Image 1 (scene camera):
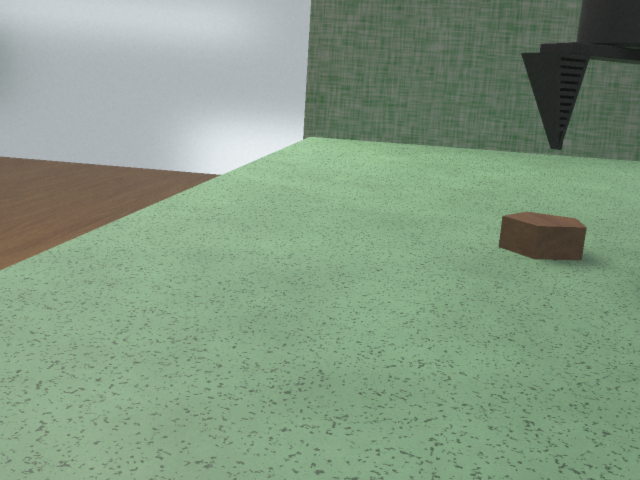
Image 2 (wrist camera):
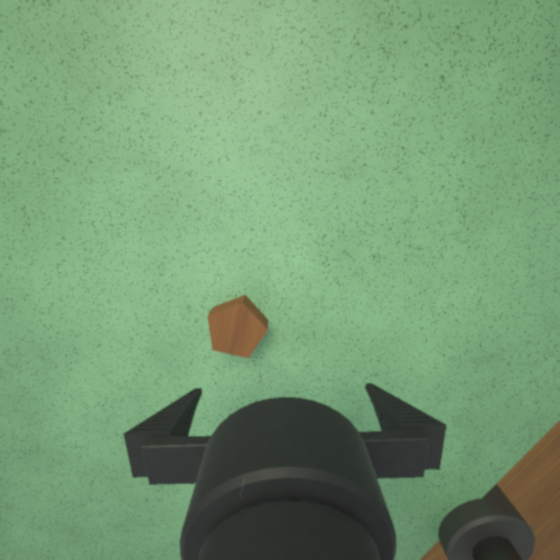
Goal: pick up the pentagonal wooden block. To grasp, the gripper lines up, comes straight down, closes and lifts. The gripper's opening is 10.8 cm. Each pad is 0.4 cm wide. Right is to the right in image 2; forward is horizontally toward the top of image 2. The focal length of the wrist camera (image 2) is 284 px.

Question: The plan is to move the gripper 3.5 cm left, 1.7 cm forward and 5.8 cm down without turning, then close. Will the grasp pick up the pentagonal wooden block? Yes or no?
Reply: Yes

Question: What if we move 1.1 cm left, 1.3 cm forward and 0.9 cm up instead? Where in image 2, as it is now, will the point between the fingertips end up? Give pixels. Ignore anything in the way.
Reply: [265, 378]

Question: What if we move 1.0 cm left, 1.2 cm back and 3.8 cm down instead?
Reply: [270, 371]
